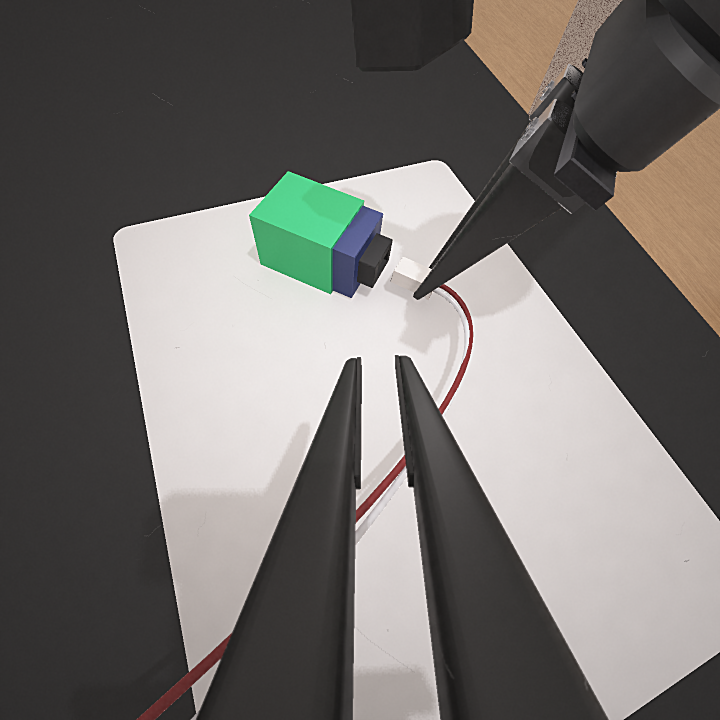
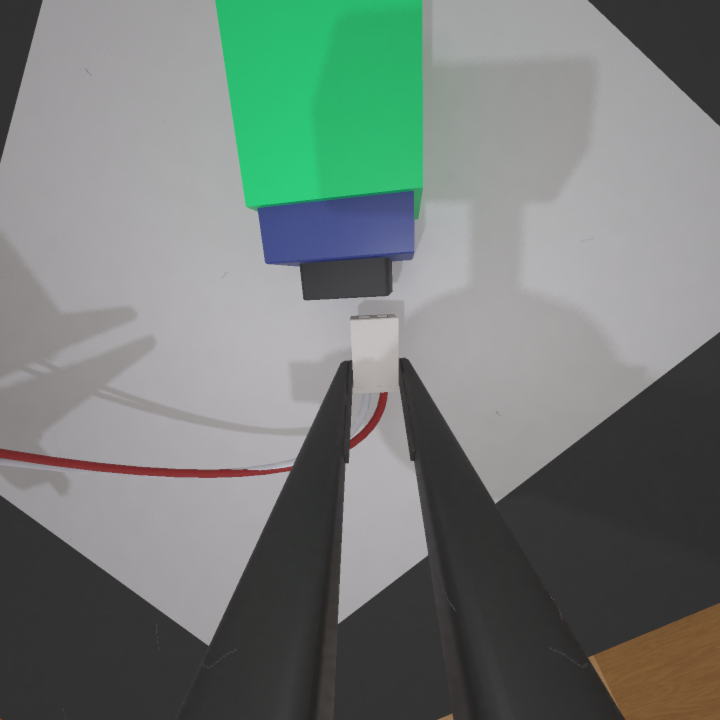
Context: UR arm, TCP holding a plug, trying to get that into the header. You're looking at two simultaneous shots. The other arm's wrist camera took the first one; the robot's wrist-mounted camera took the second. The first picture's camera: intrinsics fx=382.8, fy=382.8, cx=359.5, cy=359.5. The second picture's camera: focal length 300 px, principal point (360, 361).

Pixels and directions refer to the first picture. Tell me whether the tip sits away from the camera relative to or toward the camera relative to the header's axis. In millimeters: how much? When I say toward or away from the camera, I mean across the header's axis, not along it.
8.3 mm away
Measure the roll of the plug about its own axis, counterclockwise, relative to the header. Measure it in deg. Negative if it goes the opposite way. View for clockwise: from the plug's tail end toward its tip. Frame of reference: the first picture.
-11
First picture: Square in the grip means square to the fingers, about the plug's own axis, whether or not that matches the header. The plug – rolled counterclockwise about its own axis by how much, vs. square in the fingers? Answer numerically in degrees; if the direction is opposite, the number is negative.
-3
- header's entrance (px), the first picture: (382, 264)
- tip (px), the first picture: (396, 269)
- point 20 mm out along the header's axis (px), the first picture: (415, 277)
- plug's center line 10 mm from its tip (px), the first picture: (412, 275)
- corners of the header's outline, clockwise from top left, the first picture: (389, 249), (387, 260), (376, 278), (377, 268)
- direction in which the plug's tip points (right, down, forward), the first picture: [-0.89, -0.43, 0.14]
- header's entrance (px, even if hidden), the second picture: (350, 296)
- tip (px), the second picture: (373, 316)
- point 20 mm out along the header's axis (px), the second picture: (355, 360)
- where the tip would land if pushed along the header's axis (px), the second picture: (372, 294)
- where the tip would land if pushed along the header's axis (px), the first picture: (385, 264)
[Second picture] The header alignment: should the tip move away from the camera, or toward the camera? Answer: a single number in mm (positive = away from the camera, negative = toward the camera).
-5.1
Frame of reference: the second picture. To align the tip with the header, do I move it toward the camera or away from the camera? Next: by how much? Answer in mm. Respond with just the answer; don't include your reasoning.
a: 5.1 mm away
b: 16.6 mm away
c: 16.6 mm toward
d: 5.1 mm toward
d
